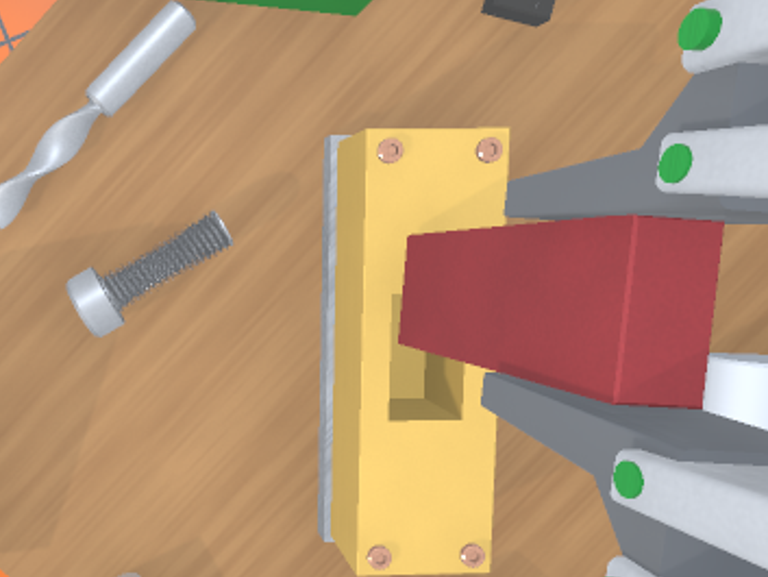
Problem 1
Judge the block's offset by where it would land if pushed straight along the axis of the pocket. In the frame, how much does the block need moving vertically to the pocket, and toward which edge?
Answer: 16 mm, toward the bottom edge

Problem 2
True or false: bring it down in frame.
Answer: True

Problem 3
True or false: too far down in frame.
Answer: False

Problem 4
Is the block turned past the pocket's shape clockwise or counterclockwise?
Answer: clockwise

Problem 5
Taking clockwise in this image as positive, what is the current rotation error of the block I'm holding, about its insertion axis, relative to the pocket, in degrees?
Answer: +4°

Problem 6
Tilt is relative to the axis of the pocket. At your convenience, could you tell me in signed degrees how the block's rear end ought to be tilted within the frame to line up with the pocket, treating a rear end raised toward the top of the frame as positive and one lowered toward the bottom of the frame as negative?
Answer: -3°

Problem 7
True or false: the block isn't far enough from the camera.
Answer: True
